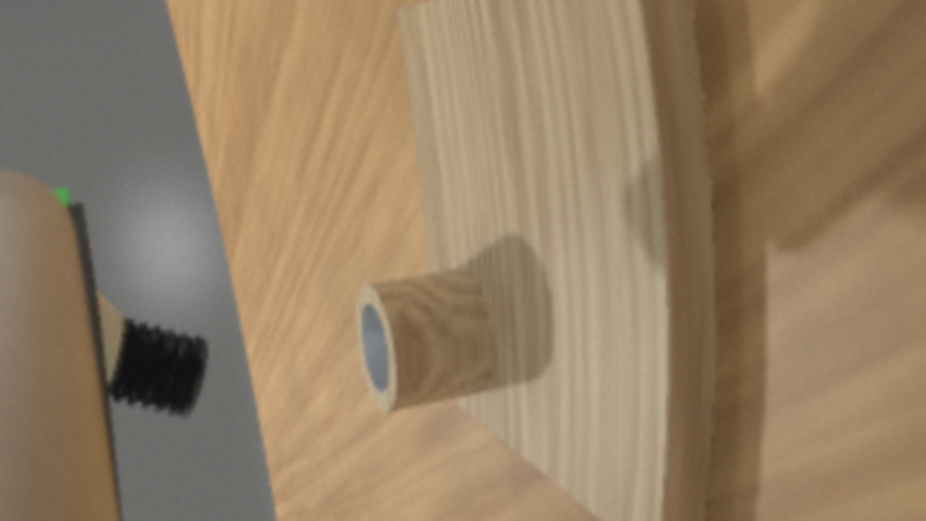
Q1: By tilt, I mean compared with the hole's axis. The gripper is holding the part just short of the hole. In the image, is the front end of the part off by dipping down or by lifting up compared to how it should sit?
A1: down
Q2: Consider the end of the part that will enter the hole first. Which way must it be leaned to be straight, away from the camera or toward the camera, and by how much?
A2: Toward the camera, 10°
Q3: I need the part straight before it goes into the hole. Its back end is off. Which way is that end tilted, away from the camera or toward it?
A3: Toward the camera.
